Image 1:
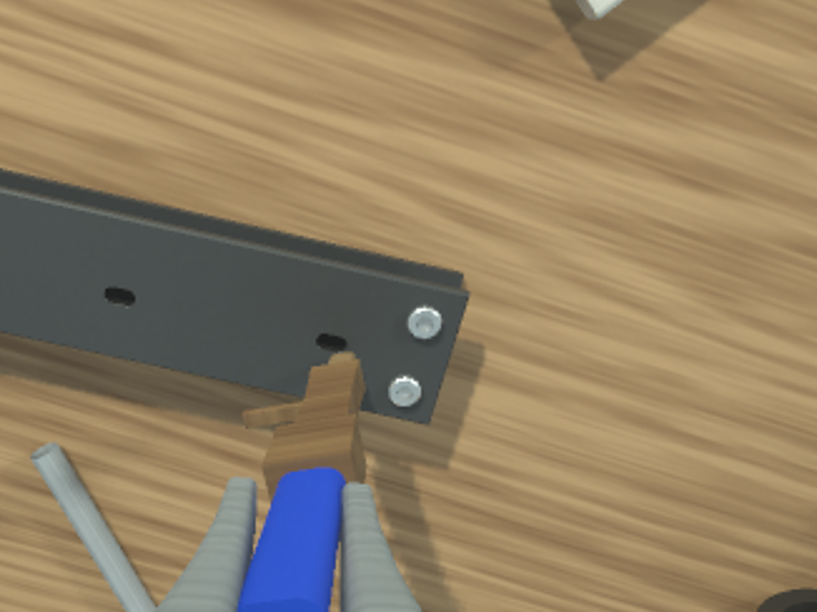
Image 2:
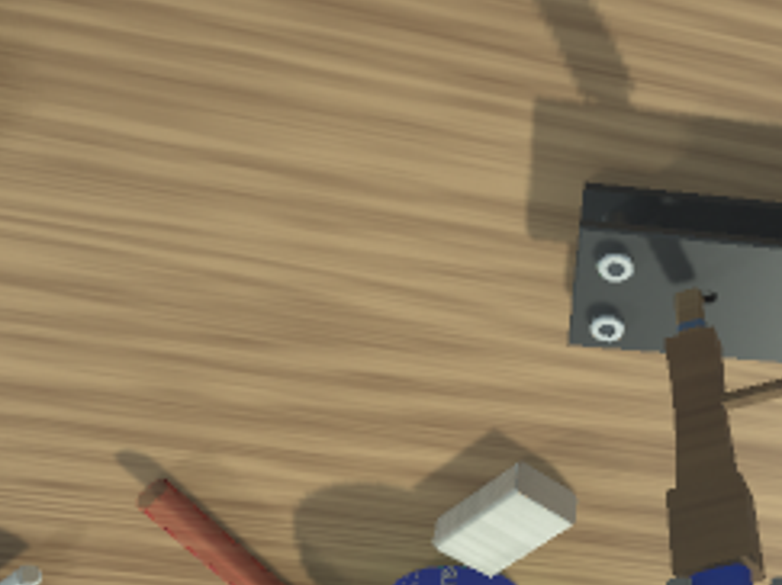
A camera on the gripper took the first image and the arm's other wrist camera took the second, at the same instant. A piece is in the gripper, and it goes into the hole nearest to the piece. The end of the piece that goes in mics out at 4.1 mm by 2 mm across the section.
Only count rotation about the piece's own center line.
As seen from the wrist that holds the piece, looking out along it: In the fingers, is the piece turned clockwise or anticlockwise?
anticlockwise
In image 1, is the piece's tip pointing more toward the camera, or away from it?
away
